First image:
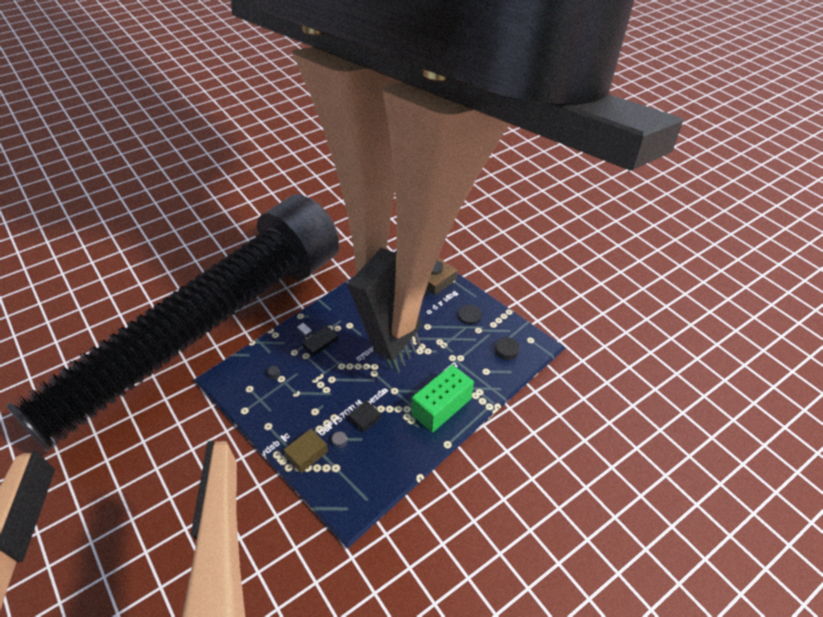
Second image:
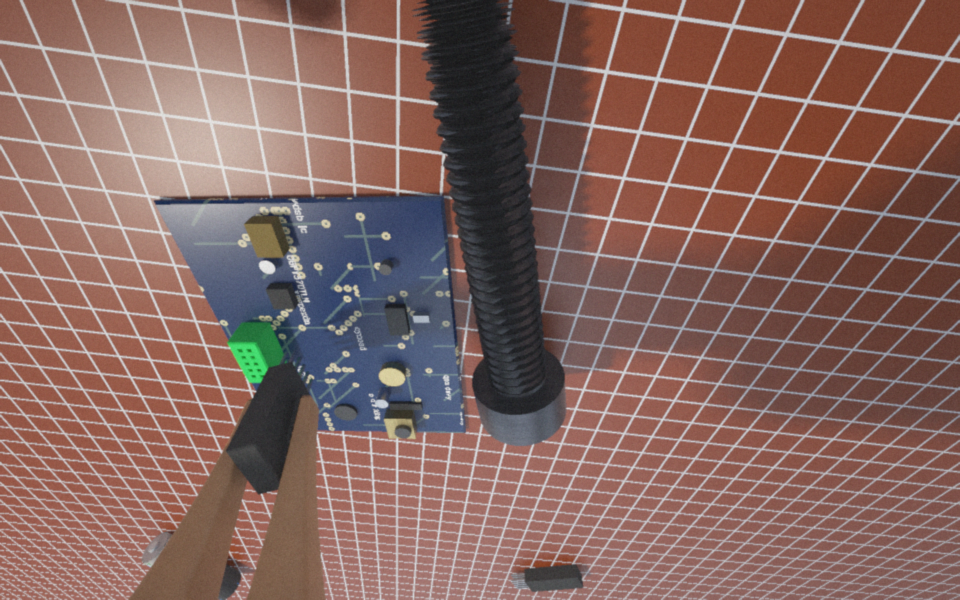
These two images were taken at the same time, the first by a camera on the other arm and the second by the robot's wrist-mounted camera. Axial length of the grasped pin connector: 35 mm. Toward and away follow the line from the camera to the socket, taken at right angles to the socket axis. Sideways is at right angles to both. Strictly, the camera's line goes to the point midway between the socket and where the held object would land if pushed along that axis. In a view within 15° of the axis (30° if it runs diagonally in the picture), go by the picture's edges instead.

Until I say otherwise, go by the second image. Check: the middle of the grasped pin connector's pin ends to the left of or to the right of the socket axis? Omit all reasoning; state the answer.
Right
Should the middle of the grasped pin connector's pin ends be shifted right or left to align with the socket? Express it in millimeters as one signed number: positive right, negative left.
-11.1
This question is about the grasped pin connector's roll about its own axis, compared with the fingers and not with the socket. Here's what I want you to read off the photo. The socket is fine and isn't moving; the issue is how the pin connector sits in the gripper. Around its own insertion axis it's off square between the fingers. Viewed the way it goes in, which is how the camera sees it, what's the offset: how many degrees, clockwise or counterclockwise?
10 degrees counterclockwise
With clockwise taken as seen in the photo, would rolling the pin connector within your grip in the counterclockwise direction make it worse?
Yes
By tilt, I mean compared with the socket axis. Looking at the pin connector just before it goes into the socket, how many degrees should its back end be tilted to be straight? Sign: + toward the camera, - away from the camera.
-13°
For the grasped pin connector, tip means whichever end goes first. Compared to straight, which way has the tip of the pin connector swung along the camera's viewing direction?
Away from the camera
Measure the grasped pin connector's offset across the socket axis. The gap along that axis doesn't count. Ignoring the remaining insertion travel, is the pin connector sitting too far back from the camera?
No.
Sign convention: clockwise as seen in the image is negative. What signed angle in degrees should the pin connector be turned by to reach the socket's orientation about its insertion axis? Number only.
-10
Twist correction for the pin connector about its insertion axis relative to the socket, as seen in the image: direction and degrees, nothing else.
clockwise 10°
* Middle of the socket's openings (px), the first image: [443, 388]
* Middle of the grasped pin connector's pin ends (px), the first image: [405, 356]
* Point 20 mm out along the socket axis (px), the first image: [447, 341]
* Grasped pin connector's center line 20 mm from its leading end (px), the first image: [388, 309]
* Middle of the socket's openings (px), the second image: [251, 364]
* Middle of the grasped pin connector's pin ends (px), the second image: [299, 366]
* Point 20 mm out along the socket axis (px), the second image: [212, 425]
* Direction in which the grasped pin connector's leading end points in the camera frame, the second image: [-0.12, -0.48, 0.87]
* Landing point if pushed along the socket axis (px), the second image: [301, 363]
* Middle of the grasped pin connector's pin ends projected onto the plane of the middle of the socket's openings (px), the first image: [405, 359]
